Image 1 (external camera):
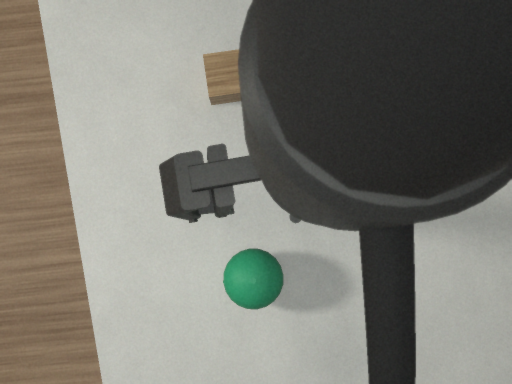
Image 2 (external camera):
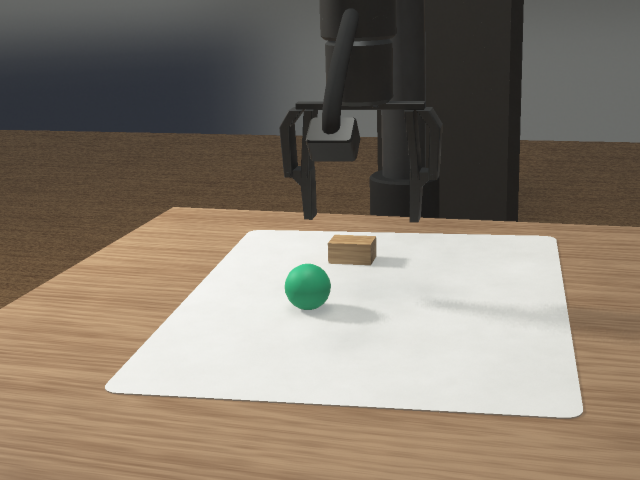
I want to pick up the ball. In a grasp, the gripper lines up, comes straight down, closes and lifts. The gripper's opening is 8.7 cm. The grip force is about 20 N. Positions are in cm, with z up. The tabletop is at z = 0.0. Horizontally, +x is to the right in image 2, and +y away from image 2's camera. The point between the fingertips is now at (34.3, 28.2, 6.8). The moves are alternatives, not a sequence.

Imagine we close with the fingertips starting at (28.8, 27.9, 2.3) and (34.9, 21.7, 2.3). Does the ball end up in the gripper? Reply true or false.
false

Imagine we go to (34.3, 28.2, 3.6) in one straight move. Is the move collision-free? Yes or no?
Yes

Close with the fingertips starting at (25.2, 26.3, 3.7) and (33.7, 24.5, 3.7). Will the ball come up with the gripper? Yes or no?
No

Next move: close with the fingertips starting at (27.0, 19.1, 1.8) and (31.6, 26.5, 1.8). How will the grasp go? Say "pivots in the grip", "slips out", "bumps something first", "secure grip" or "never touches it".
secure grip

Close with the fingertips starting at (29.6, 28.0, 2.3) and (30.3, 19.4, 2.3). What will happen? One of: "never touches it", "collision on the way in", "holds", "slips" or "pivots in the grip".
holds

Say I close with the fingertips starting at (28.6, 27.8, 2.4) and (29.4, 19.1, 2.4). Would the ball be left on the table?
No.

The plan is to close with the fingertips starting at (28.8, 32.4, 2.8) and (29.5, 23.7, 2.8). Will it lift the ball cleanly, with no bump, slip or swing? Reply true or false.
false

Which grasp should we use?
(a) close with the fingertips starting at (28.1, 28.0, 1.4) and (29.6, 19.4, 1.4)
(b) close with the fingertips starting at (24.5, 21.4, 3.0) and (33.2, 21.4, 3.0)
(a)

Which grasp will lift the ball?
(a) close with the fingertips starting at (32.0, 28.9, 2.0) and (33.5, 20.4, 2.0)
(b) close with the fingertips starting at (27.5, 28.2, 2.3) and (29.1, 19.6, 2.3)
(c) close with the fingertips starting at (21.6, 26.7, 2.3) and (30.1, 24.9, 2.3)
(b)

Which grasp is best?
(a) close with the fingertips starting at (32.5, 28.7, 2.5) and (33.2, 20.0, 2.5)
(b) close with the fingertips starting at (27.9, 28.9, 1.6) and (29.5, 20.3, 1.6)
(b)
